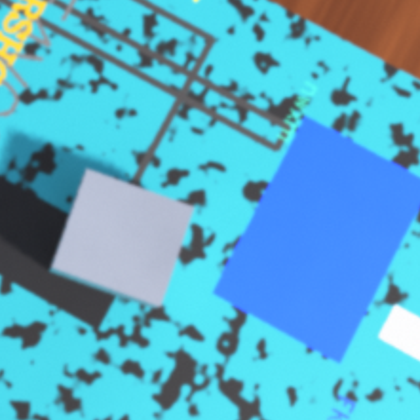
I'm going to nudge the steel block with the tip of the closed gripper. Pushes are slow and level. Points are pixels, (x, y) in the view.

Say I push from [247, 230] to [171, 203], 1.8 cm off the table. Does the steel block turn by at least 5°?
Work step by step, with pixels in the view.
In the view, it goes mostly left.
The center of mass is at [119, 240].
The push's line passes above the center of mass.
Pushing left, above the center of mass, turns it counterclockwise.
Answer: Yes
